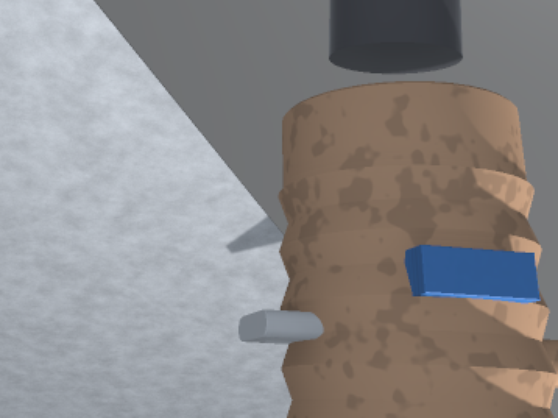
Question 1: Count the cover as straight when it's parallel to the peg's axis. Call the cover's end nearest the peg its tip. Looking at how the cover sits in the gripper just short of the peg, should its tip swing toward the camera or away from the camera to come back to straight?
Its tip should swing 7° toward the camera.
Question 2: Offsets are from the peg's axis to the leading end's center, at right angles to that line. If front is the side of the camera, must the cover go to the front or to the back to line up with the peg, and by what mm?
To the back, 3.1 mm.
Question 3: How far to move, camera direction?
3.1 mm away from the camera.
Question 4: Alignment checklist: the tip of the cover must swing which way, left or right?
right
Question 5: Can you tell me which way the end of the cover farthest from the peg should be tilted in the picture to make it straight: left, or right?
Left
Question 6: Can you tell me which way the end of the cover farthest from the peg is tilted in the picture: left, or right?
Right
